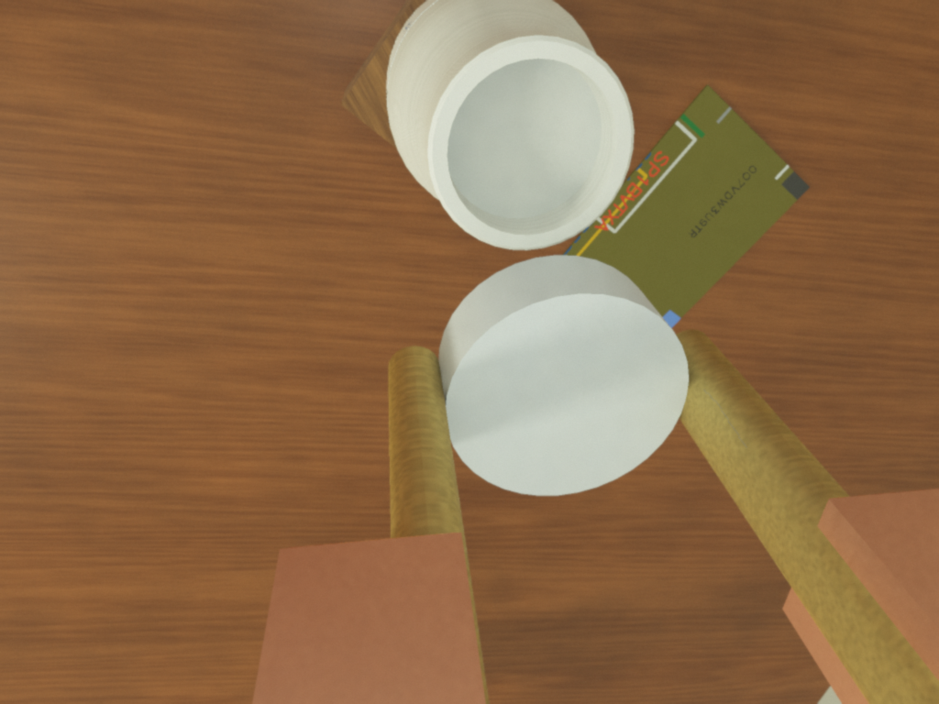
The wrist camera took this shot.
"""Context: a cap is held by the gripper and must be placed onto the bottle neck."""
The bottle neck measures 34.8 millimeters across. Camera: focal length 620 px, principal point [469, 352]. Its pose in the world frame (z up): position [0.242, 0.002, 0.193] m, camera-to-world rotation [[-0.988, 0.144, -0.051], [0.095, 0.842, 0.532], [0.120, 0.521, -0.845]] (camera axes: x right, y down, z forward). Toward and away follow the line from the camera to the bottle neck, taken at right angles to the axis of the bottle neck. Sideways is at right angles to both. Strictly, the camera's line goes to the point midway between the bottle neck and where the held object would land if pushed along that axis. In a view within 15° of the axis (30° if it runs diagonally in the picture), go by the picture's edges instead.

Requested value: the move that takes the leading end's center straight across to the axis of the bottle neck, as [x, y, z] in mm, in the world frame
[-0.7, -34.1, 0.0]
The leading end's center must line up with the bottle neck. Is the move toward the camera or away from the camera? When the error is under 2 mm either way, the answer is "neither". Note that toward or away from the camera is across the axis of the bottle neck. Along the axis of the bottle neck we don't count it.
toward
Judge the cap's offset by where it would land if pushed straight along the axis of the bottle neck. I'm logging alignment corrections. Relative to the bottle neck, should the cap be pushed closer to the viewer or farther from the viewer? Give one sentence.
It should be pushed closer to the viewer.
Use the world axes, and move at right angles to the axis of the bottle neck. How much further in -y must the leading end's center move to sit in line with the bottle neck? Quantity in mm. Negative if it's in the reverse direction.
34
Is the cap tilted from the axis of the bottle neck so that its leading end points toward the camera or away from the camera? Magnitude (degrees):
0°
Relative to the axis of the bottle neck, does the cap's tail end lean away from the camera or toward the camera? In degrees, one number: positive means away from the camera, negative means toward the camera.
0
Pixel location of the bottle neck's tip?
[532, 153]
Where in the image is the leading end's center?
[547, 357]
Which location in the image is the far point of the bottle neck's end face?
[573, 234]
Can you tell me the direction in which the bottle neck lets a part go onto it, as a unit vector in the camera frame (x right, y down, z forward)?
[-0.12, -0.52, 0.85]
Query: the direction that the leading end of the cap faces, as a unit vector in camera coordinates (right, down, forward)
[-0.12, -0.52, 0.85]
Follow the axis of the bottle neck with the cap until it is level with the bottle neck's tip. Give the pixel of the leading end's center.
[536, 331]
